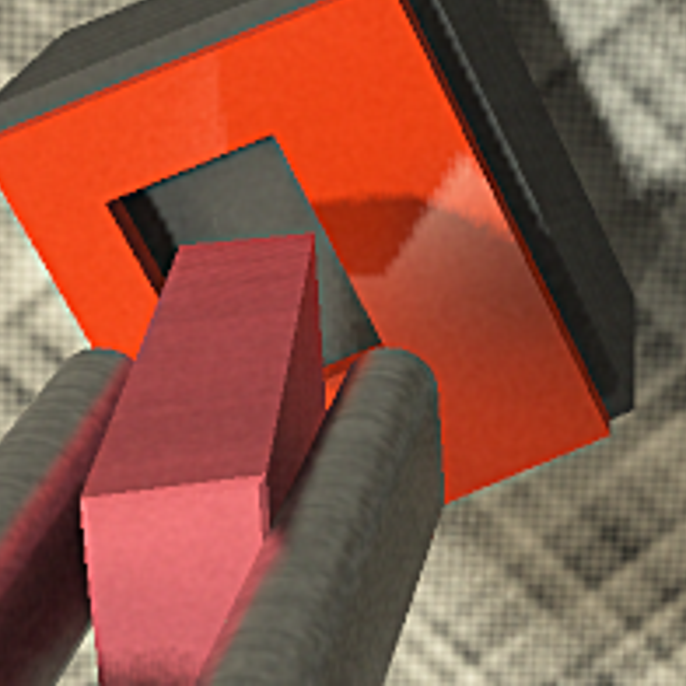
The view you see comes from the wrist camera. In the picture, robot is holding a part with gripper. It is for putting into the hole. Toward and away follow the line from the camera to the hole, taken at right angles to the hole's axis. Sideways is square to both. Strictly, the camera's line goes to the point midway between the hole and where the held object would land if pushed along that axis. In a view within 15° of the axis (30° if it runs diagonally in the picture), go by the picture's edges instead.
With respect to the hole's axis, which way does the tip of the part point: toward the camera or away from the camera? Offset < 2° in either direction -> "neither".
away

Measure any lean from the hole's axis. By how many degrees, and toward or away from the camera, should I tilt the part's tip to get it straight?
4.9 degrees, toward the camera.

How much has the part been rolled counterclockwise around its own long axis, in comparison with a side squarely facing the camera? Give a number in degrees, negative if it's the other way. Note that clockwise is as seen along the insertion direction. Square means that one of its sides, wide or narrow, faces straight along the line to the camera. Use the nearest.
16.3

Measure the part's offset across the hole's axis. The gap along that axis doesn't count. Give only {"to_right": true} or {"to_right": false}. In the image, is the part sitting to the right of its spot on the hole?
{"to_right": true}

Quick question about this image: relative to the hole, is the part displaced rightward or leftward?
It's displaced rightward.

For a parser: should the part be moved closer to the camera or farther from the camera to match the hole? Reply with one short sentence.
It should be moved farther from the camera.

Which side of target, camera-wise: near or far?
Near.

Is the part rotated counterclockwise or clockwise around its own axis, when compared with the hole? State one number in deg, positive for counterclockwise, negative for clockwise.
-21.4

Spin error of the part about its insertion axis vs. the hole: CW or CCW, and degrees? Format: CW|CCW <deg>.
CW 21.4
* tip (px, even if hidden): (256, 341)
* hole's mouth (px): (249, 280)
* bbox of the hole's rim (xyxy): [104, 133, 388, 421]
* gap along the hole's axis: 19 mm
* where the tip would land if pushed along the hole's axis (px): (297, 249)
